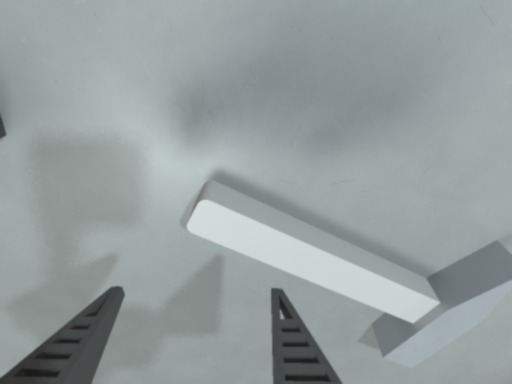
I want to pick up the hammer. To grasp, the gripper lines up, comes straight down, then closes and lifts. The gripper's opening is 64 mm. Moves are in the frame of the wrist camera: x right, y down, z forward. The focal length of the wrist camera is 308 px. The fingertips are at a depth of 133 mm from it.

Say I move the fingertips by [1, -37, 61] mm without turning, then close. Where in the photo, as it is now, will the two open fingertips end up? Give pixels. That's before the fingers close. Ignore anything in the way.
[167, 201] and [268, 202]

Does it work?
No
